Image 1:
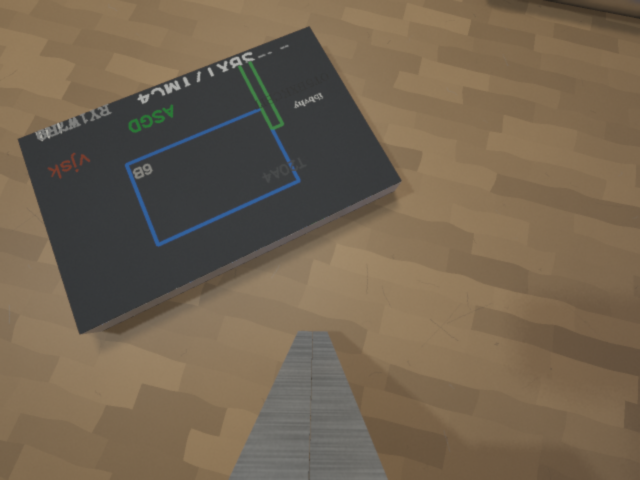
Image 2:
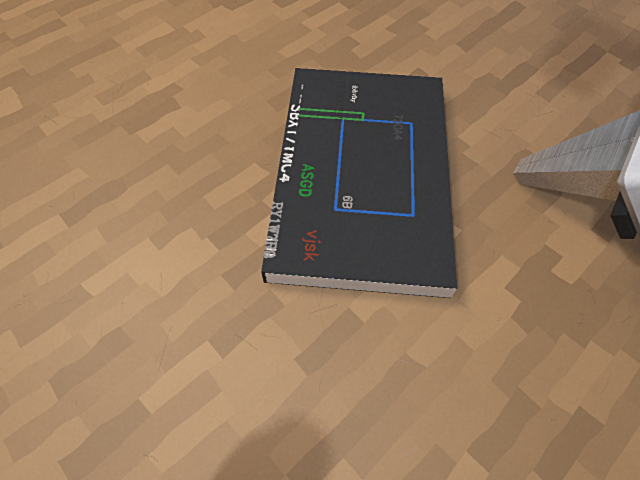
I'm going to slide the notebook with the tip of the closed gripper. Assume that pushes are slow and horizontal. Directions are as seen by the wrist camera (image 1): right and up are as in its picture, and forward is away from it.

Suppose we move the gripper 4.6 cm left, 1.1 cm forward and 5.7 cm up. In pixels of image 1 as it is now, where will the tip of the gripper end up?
(216, 206)

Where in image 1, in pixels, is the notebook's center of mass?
(214, 166)

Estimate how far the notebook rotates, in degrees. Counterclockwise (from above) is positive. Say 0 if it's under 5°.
-11

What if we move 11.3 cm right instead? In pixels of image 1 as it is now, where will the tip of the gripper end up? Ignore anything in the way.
(573, 336)
